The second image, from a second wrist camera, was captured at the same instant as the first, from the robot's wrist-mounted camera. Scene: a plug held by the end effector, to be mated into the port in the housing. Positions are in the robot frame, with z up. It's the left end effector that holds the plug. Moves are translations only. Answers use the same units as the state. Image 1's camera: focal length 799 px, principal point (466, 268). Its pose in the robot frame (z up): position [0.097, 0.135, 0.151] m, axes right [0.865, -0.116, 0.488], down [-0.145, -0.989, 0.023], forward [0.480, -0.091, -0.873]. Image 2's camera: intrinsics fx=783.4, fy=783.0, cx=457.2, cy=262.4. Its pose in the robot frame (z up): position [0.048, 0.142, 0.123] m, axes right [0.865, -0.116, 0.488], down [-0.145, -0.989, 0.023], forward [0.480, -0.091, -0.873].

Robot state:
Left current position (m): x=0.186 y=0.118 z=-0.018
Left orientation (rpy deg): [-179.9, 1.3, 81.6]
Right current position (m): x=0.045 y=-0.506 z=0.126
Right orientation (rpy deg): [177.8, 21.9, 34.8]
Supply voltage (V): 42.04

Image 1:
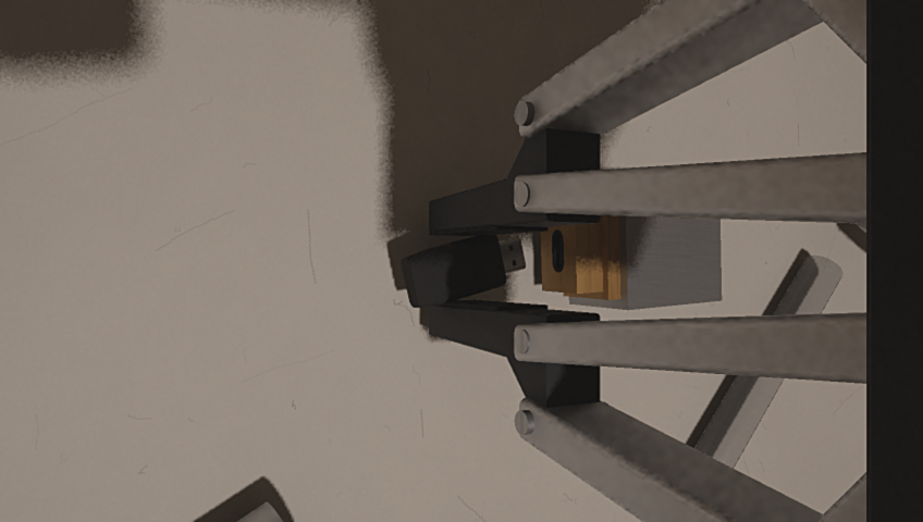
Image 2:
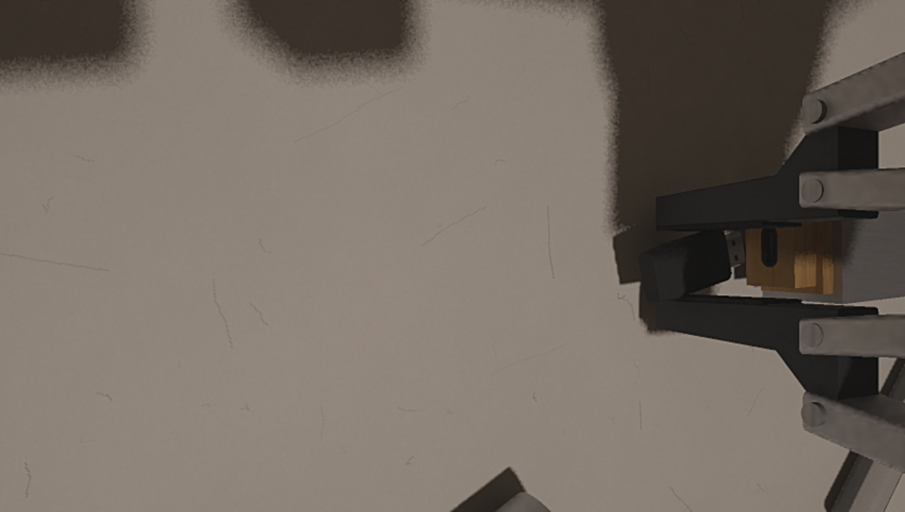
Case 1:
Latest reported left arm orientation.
[-179.9, 1.3, 81.6]

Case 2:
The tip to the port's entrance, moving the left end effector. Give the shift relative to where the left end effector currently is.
x=0.011 y=-0.001 z=-0.001
